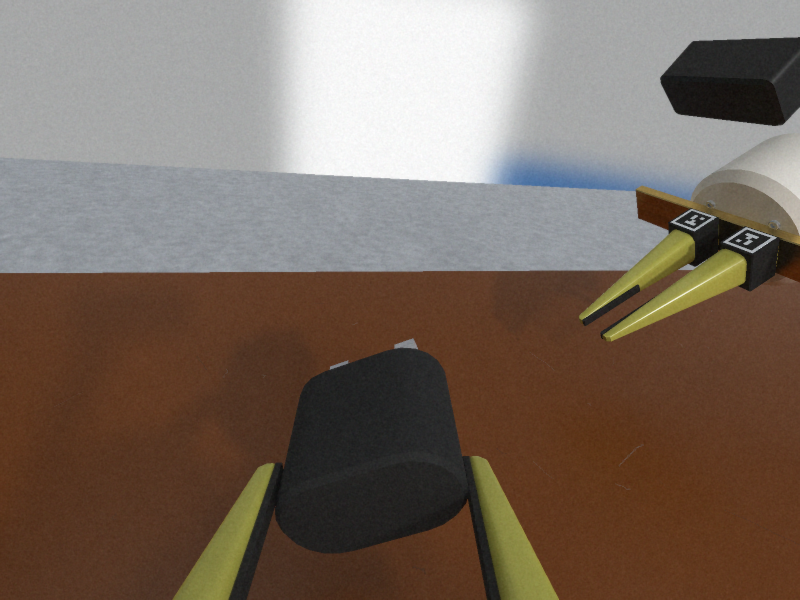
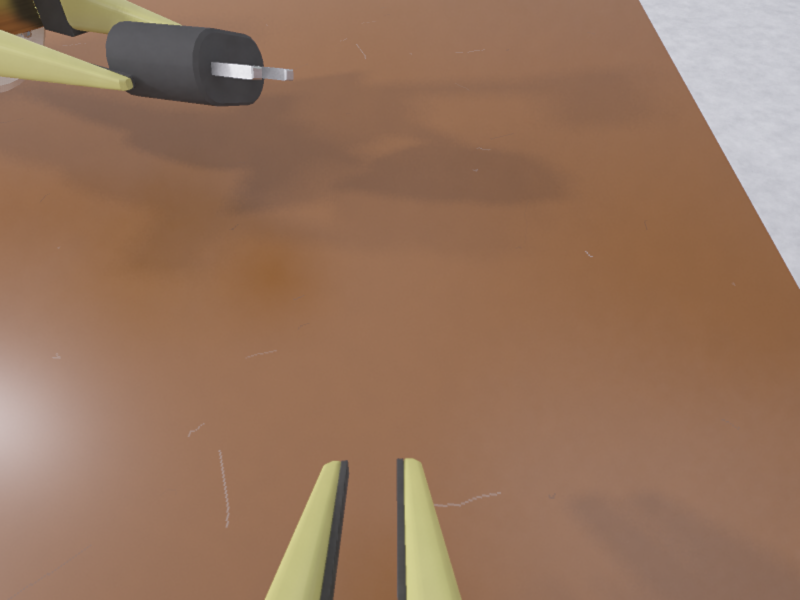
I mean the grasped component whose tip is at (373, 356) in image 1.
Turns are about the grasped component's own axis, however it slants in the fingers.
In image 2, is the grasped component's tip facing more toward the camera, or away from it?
Toward
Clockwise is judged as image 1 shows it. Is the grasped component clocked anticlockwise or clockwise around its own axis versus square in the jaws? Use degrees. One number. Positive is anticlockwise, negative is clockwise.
+19
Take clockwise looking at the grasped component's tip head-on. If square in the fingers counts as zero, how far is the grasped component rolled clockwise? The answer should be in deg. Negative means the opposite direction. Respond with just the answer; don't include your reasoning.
+19
